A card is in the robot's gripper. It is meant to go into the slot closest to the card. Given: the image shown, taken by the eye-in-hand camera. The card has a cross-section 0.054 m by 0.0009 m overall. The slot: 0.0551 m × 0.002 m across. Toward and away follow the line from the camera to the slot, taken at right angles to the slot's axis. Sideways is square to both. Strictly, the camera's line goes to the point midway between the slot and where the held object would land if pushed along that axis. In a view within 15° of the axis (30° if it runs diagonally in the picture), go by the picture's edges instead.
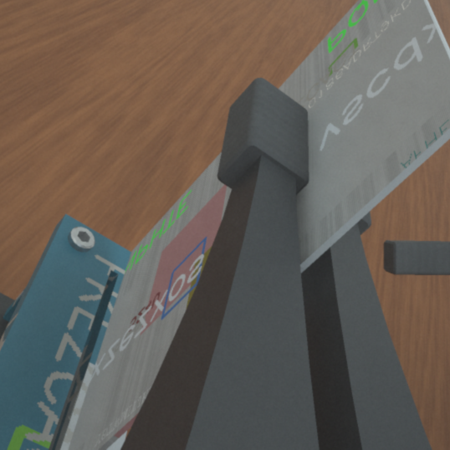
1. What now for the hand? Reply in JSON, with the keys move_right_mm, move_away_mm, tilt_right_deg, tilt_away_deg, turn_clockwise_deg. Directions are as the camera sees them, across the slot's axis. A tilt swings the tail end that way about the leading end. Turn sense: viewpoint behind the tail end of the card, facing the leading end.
{"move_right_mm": 0.1, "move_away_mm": 0.0, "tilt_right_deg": 0, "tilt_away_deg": 0, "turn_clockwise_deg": 0}
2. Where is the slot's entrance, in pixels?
(80, 372)
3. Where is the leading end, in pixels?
(102, 349)
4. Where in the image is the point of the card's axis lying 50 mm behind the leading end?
(266, 180)
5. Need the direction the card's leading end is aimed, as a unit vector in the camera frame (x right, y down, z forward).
[-0.62, 0.66, 0.42]
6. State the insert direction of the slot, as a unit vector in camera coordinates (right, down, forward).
[-0.63, 0.66, 0.41]
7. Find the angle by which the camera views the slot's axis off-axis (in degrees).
41°
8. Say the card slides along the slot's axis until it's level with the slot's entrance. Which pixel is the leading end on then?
(80, 371)
